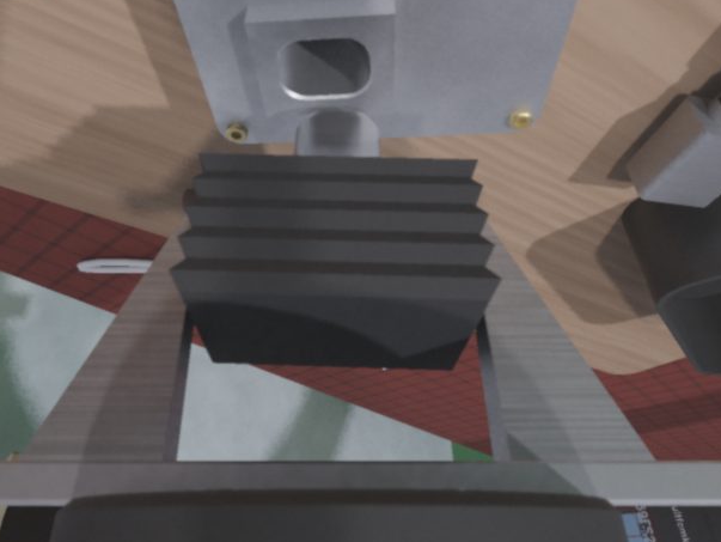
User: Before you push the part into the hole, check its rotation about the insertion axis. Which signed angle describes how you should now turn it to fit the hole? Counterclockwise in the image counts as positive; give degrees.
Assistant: +5°
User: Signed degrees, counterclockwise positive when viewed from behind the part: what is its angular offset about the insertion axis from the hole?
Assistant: -5
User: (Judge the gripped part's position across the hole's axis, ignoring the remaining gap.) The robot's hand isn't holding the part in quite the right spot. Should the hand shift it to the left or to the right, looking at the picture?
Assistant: It should shift it to the left.
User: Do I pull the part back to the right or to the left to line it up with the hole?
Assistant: left
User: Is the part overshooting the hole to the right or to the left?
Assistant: right
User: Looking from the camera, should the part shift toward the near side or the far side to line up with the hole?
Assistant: Near side
